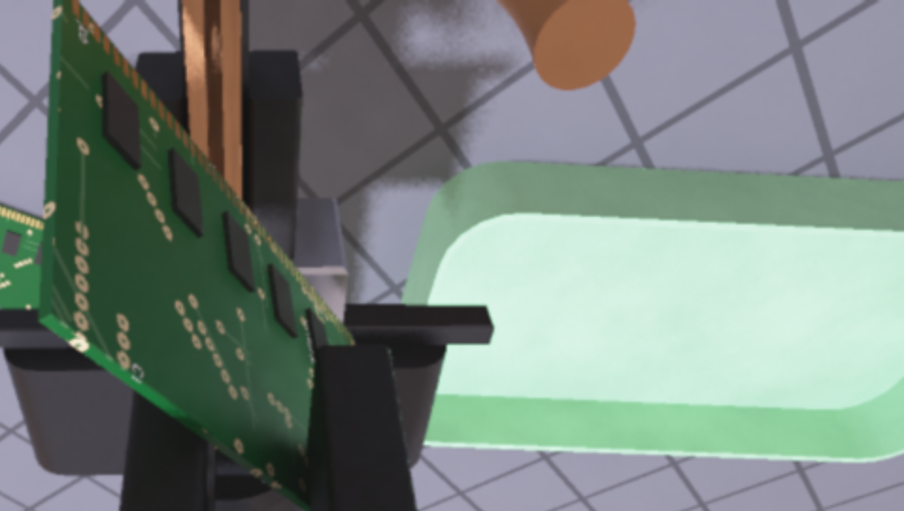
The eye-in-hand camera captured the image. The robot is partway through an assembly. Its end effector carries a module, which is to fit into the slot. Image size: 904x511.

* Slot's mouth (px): (216, 144)
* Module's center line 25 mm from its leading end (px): (256, 322)
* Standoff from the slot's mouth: 18.6 mm
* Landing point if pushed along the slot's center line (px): (241, 148)
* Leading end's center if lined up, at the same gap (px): (213, 202)
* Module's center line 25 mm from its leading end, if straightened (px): (241, 302)

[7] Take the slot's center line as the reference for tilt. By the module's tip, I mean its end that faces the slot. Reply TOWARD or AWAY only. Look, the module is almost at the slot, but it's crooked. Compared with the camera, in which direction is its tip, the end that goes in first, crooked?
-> TOWARD

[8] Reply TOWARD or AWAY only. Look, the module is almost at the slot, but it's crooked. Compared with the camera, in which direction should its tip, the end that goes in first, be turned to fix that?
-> AWAY

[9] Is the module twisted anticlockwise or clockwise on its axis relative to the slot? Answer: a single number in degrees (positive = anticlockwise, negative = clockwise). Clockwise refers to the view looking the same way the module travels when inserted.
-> 31

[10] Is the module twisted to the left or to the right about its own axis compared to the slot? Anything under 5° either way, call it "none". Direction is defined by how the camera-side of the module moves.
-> Left

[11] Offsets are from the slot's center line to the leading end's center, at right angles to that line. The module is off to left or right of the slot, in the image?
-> Right

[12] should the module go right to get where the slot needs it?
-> no

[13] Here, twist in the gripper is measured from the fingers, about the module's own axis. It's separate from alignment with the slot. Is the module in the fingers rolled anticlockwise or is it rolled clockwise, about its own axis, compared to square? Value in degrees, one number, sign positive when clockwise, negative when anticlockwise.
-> -31

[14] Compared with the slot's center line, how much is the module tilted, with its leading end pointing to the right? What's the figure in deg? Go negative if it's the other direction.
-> -6

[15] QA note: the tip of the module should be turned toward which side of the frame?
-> Right

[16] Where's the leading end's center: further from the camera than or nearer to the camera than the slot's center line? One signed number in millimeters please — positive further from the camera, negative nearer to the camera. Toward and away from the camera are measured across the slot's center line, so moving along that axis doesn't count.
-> 0.5
